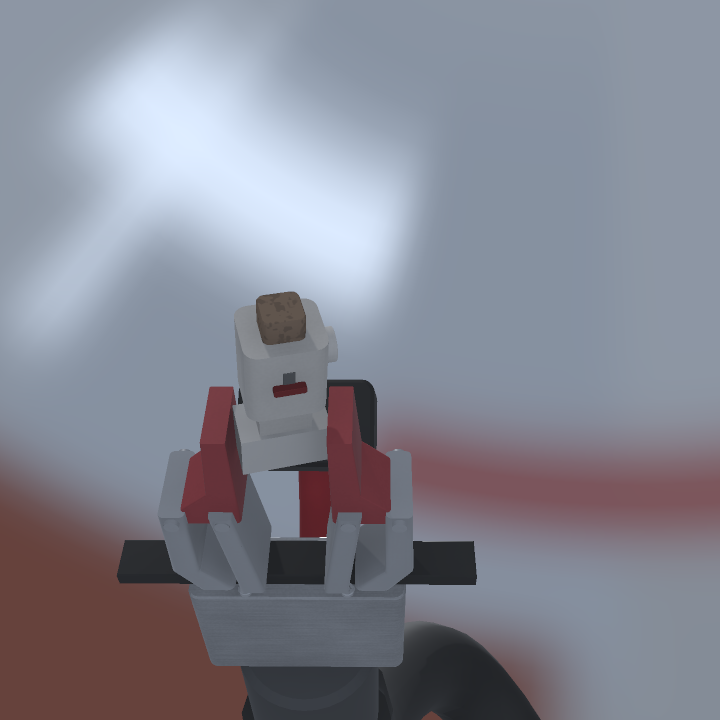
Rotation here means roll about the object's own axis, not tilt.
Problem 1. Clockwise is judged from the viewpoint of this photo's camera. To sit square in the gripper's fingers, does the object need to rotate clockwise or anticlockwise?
Clockwise
